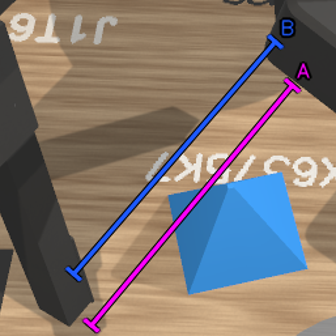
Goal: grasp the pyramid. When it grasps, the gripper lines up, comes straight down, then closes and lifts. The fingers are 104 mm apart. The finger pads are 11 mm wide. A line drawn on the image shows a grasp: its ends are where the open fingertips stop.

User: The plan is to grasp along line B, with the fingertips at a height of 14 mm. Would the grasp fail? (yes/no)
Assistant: yes
